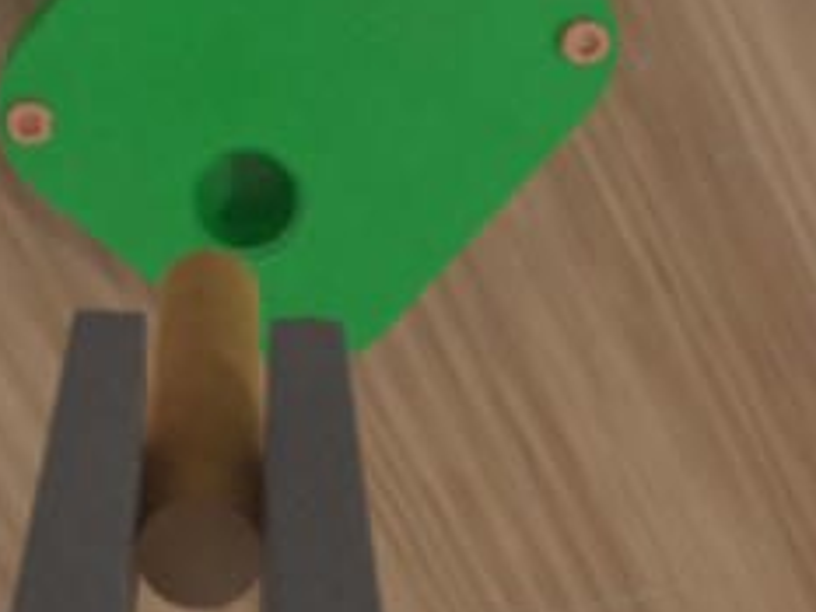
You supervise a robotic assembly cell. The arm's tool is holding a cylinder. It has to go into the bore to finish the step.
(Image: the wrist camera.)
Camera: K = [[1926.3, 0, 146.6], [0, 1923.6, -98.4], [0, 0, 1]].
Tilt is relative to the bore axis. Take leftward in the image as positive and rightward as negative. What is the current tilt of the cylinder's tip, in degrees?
-2°
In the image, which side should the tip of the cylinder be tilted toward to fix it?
Left
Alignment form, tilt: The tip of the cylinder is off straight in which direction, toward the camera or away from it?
The tip is off straight by 2° toward the camera.
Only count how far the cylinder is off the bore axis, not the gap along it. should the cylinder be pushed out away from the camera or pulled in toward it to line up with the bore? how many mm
pushed out away from the camera, 2 mm
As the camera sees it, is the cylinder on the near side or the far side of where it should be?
the near side
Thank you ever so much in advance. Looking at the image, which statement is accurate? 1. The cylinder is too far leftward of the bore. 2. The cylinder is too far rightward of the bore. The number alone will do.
1
